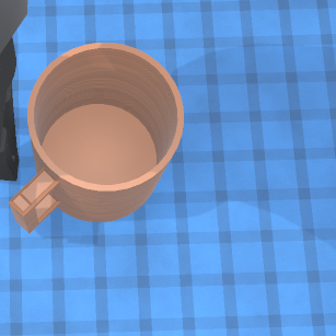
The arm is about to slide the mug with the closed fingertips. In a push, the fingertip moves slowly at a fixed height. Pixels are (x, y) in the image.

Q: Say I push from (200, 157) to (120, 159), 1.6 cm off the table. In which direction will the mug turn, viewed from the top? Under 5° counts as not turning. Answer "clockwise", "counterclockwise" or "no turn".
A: no turn
